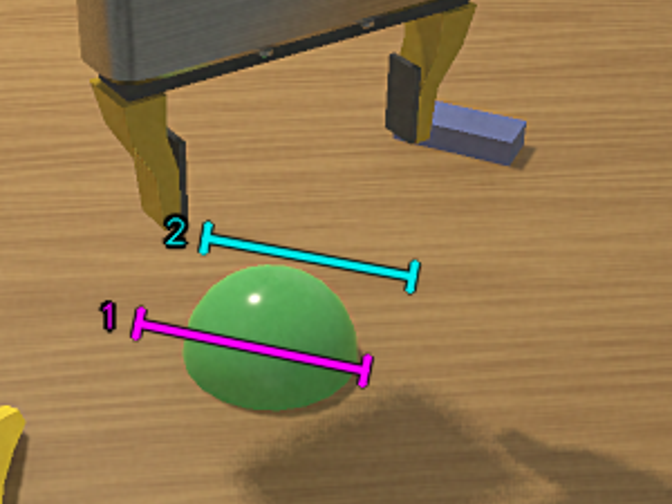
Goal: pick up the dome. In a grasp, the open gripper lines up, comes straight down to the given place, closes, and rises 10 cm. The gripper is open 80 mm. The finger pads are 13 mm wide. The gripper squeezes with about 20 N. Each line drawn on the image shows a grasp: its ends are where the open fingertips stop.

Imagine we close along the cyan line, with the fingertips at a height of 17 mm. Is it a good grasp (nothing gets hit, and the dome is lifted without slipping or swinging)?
No
